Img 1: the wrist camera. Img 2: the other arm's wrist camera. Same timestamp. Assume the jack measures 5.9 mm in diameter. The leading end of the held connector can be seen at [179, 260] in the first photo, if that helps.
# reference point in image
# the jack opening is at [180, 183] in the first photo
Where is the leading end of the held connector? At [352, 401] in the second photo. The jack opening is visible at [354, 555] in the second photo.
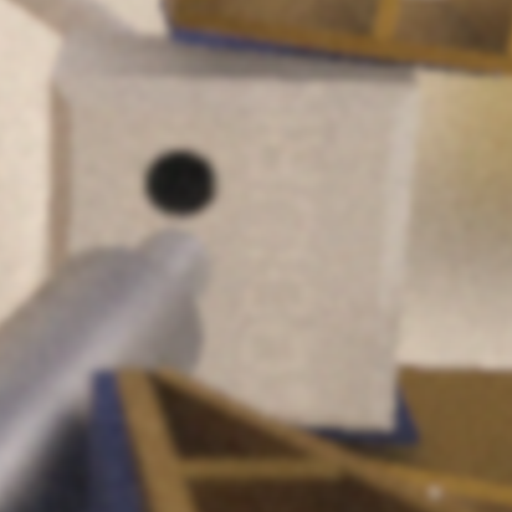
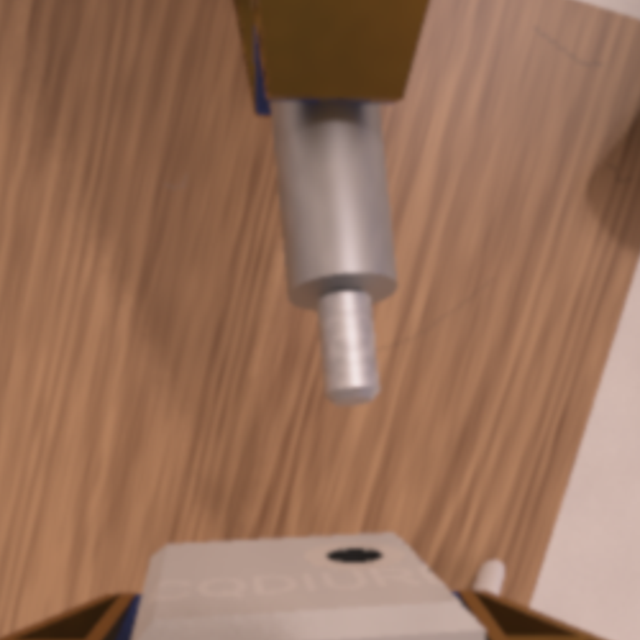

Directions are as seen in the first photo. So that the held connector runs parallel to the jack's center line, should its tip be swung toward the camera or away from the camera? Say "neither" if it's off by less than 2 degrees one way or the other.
Away

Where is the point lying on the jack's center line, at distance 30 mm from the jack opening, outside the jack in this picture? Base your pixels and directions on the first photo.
[165, 344]

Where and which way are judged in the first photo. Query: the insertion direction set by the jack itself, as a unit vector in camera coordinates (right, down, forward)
[0.16, -0.34, 0.93]

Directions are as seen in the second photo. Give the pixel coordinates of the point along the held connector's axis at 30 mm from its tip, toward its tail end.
[325, 110]

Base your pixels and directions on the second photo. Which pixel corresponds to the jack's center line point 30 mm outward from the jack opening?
[351, 252]

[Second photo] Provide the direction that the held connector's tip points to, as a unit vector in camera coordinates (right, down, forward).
[0.09, 0.99, -0.08]

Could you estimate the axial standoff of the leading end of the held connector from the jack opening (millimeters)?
15.9 mm

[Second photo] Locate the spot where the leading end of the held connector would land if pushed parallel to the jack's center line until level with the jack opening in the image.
[354, 556]

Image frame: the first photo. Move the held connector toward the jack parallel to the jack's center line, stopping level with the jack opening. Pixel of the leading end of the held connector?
[185, 184]

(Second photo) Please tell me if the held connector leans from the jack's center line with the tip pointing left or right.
Right

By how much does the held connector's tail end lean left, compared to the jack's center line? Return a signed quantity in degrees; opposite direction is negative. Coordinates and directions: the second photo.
5
